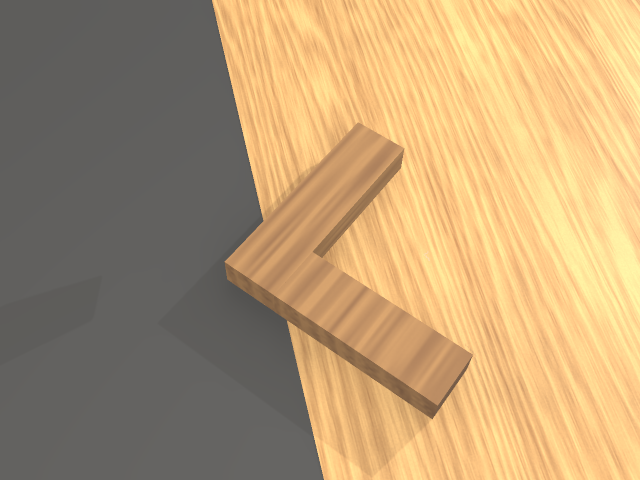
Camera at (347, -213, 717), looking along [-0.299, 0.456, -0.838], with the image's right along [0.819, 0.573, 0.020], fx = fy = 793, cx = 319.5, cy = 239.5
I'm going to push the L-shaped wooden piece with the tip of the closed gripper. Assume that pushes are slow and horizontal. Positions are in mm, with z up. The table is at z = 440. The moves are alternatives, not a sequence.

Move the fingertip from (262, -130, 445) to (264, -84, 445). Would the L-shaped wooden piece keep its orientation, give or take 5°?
Yes.

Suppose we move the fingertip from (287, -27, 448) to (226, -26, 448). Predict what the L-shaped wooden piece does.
It slides, and turns counterclockwise by about 35° (seen from above).
